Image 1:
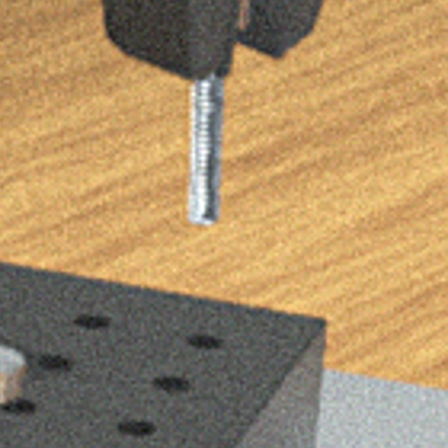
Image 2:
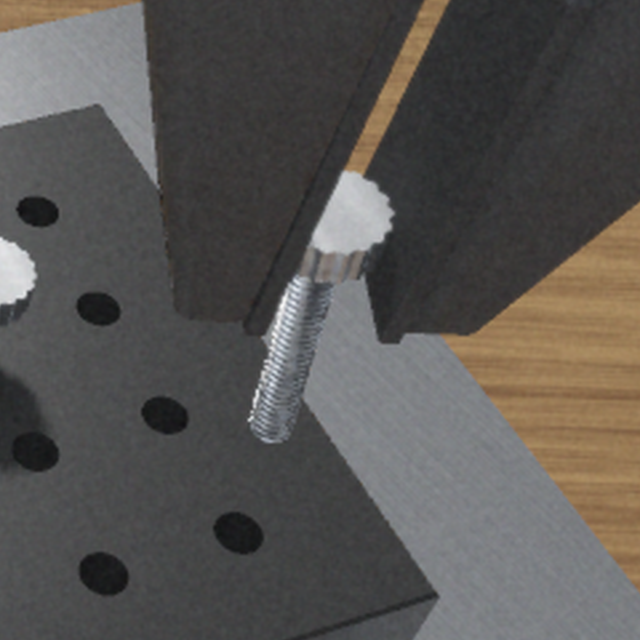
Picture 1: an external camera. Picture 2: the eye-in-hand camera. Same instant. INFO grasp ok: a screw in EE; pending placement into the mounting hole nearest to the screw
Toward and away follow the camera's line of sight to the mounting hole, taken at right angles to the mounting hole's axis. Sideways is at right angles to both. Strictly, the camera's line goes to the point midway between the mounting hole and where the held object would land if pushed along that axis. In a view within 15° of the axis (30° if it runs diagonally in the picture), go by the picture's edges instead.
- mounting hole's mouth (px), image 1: (204, 342)
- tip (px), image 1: (204, 219)
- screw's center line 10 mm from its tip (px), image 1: (207, 122)
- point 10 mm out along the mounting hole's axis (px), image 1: (213, 244)
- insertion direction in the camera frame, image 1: [-0.06, 0.88, 0.47]
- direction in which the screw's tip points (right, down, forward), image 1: [-0.01, 0.84, 0.54]
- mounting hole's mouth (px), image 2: (238, 533)
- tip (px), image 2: (270, 427)
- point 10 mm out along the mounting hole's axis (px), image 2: (273, 456)
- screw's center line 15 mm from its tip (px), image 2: (308, 293)
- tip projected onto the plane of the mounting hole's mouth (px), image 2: (227, 523)
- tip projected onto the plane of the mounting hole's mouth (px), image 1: (194, 341)
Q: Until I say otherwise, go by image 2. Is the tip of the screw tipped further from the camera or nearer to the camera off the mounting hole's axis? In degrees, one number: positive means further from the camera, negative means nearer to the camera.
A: 4
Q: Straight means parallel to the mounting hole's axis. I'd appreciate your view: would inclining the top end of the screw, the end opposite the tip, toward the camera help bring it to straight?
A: No
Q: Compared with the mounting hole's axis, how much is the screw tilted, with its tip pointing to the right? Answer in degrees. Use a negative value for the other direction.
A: 5
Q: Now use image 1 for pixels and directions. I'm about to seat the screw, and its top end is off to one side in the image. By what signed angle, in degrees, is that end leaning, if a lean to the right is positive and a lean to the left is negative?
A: -2°
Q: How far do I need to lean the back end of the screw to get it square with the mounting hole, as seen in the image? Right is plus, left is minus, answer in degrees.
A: 2°
